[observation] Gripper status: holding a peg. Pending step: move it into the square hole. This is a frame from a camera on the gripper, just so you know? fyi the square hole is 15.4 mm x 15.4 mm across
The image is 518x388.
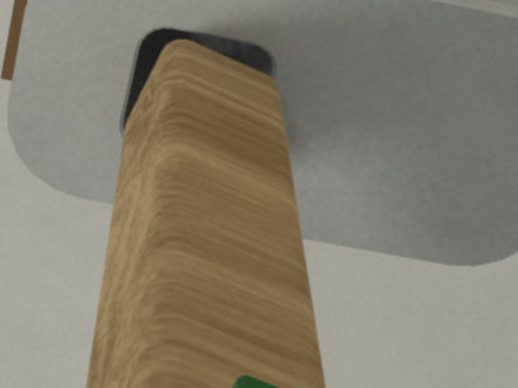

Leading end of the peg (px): (201, 111)
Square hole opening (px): (197, 98)
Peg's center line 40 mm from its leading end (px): (201, 313)
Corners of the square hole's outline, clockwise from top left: (144, 24), (279, 51), (247, 168), (118, 144)
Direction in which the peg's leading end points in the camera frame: [0.00, -0.29, 0.96]
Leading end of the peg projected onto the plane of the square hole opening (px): (201, 104)
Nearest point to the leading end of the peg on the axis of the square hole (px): (197, 105)
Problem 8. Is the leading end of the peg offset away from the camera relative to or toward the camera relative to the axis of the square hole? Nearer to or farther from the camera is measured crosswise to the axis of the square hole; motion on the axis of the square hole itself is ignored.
Away
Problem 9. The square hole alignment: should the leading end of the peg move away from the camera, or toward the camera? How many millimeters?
Toward, 0.8 mm
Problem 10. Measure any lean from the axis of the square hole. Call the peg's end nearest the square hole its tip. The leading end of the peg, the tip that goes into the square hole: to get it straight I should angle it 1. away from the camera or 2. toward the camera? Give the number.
2
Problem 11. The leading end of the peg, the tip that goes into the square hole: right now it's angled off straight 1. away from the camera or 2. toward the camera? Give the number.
1
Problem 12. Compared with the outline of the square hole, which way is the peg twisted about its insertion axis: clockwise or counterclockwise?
It's twisted clockwise.
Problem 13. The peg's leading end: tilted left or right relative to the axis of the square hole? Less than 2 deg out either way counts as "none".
none
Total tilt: 4 deg
